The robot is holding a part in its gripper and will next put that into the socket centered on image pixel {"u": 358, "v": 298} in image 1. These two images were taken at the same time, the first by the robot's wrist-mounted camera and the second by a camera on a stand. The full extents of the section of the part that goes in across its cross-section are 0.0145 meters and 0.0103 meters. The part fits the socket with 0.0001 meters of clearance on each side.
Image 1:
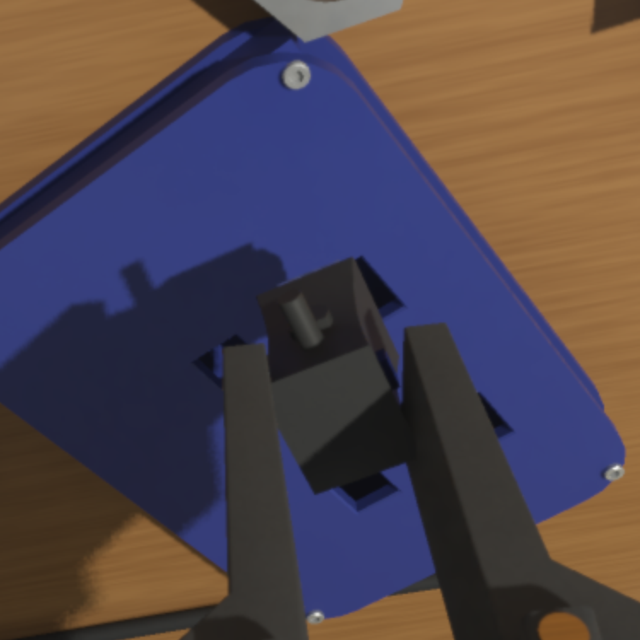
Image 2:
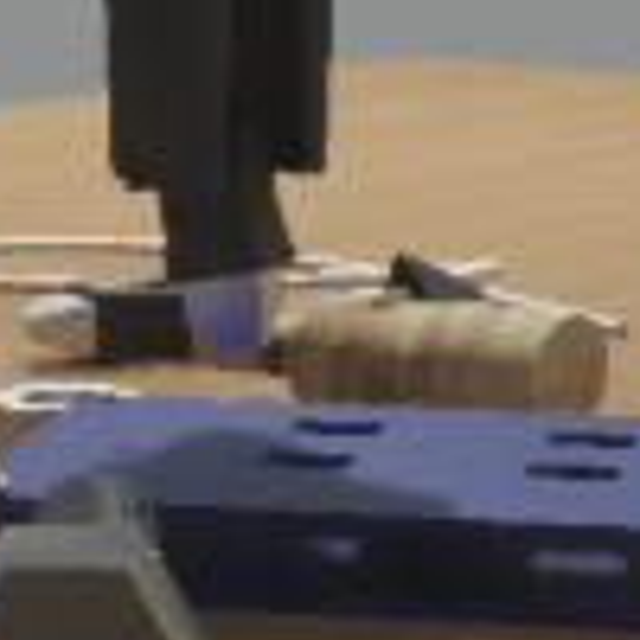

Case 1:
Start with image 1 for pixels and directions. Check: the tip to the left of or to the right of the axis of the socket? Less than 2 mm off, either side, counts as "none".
Left

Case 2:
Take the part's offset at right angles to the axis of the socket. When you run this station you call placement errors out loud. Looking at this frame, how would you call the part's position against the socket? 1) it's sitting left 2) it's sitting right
1

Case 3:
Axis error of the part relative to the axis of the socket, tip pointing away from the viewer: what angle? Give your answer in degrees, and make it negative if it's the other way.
11.4

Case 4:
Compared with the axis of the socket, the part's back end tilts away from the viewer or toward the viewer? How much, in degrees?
Toward, 11.4°

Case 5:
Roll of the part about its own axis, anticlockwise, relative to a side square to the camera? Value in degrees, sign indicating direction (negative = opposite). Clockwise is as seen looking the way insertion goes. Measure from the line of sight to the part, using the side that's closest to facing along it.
16.4

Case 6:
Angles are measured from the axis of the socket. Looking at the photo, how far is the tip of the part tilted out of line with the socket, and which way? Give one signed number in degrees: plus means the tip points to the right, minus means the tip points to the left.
2.4°

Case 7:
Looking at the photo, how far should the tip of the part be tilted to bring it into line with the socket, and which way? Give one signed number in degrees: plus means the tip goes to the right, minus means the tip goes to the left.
-2.4°

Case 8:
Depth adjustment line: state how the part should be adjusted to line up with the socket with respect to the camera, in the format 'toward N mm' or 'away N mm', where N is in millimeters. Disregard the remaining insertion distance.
away 15.0 mm

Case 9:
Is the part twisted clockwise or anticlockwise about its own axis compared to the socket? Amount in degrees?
Clockwise, 12.0°

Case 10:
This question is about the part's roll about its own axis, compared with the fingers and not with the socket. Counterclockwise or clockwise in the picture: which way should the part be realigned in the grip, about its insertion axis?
clockwise

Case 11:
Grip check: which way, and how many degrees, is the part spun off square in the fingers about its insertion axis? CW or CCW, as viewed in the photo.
CCW 19.8°
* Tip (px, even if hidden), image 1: (323, 287)
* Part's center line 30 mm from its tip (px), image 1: (336, 388)
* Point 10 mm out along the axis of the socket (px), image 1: (368, 334)
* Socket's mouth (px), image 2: (335, 428)
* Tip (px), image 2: (245, 347)
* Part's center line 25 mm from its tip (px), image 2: (218, 203)
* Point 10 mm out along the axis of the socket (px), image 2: (336, 370)
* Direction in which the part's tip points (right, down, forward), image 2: [0.18, 0.98, 0.12]
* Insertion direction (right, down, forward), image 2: [-0.01, 0.98, 0.20]
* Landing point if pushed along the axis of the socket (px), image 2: (244, 423)
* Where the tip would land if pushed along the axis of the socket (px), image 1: (312, 240)
